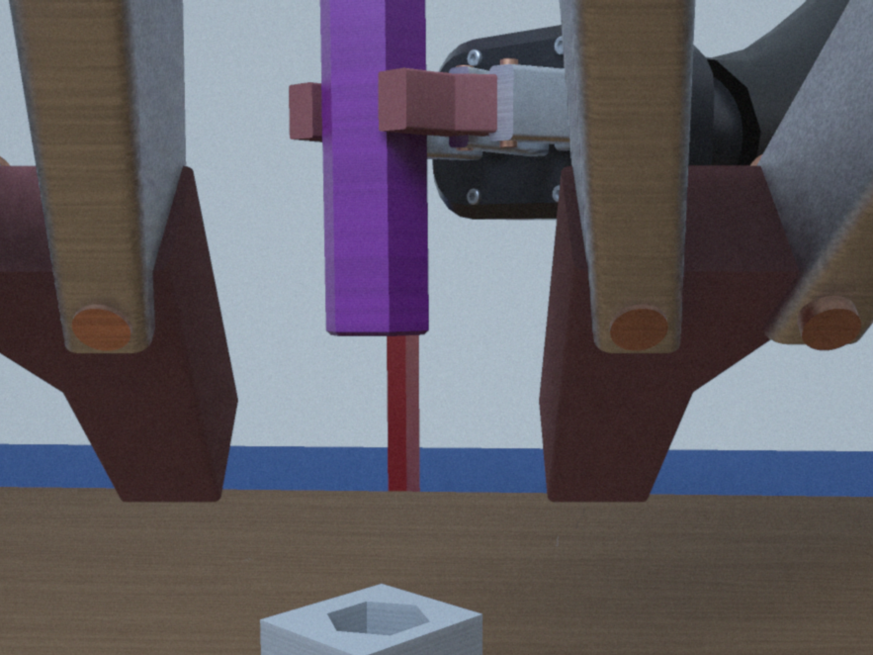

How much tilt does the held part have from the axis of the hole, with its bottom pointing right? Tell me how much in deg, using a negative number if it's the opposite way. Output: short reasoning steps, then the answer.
Bottom at [376, 335]
50 mm back along its center line: [374, 144]
If it were straight, that would be at [374, 143]
The difference has a component of 0.7 px left
At about 3.83 px/mm, that's 0.7 / 3.83 = 0.2 mm
Its upper end leans asin(0.2 / 50) = 0° that way
Final answer: 0
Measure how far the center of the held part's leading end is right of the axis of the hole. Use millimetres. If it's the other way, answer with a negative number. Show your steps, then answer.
Bottom at [376, 335], hole at [377, 617]
Gap along the axis ≈ 78.0 mm
Pushed straight in, it lands at [379, 619]
Its miss has a component of 2.0 px right
Scale that way ≈ 3.65 px/mm
Offset = 2.0 / 3.65 = 0.5 mm
Final answer: 0.5
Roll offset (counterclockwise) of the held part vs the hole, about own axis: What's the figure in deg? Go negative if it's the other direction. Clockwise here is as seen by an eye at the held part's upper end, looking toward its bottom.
0
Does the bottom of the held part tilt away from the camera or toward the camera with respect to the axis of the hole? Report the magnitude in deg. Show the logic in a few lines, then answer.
If it were straight, the held part would be seen about 86° from end-on
It's seen about 88° from end-on
Its upper end leans 88 - 86 = 2° away from the camera, so its bottom points toward the camera
Final answer: toward, 2 degrees
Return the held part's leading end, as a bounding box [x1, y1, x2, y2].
[331, 333, 422, 336]
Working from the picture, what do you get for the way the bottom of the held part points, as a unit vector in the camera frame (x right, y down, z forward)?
[0.01, 1.00, 0.07]
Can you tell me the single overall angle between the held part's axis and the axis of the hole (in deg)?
2 degrees
